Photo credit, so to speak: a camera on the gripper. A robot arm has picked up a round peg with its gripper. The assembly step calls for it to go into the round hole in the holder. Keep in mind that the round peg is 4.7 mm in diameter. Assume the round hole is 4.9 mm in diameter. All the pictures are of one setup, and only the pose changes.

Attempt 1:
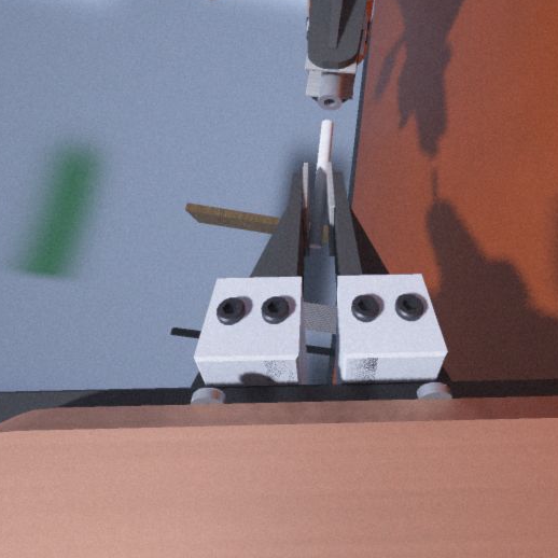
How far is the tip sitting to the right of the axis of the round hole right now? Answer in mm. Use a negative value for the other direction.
0.0

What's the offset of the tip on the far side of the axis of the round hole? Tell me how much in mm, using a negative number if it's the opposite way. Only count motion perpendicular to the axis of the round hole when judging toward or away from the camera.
0.0

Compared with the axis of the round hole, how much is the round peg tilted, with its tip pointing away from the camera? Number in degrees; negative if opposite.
0

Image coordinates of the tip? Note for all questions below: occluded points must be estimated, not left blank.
(327,122)

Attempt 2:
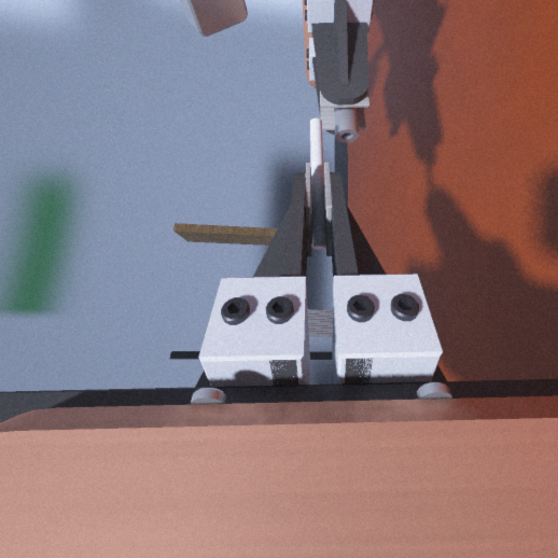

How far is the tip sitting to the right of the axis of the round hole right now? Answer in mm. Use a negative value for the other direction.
-12.4

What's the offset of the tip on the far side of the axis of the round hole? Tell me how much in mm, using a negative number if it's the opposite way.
-13.0

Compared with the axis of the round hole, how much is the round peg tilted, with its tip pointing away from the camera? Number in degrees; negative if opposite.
-3

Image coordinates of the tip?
(316,121)
